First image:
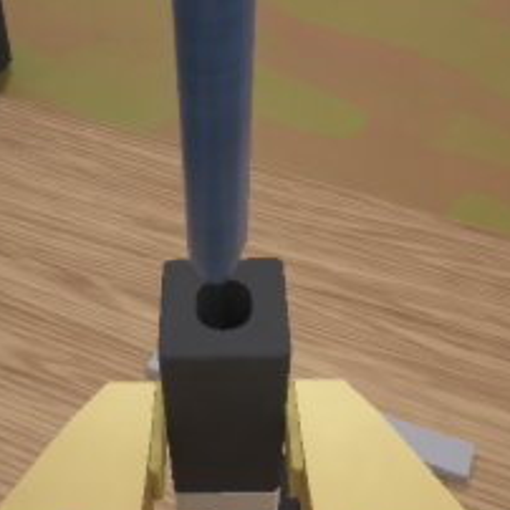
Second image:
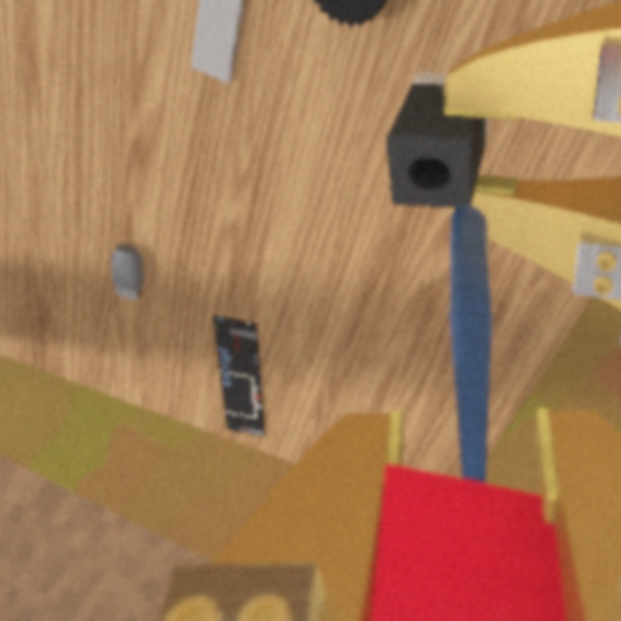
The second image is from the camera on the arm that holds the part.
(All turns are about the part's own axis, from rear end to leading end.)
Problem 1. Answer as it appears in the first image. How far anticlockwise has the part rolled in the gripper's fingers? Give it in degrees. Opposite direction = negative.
-19
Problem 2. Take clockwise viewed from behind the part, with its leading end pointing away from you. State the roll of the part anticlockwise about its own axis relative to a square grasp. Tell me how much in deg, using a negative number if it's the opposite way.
-19
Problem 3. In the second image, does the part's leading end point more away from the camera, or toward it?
away
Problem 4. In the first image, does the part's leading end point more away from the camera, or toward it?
away
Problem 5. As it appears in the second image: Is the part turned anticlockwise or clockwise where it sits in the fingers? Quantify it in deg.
19° clockwise
